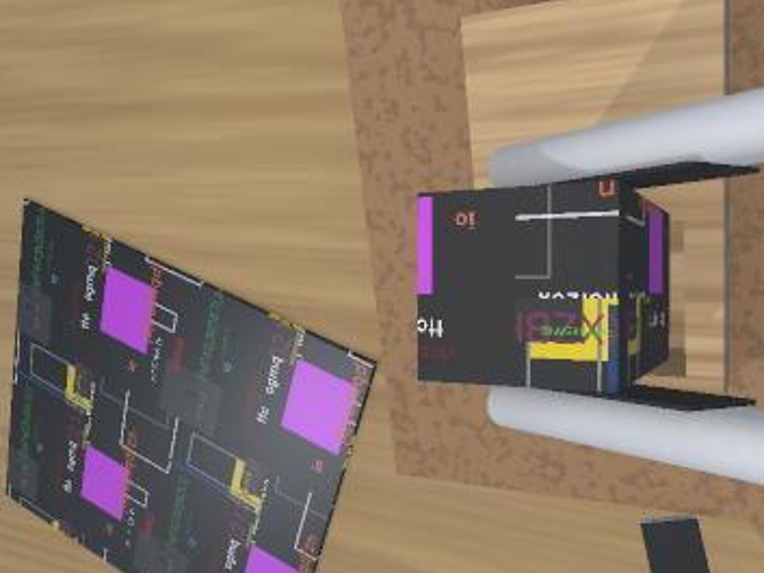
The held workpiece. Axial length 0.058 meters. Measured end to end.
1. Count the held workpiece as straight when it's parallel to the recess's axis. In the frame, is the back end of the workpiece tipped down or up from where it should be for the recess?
up
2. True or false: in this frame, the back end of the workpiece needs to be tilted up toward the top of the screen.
False
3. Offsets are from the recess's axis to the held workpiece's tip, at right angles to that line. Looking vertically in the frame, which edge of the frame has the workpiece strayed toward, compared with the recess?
The top edge
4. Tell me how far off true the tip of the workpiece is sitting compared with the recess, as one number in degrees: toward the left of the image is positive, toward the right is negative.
-3°
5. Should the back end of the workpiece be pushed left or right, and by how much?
Right, 3°
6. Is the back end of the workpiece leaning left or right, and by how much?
Left, 3°
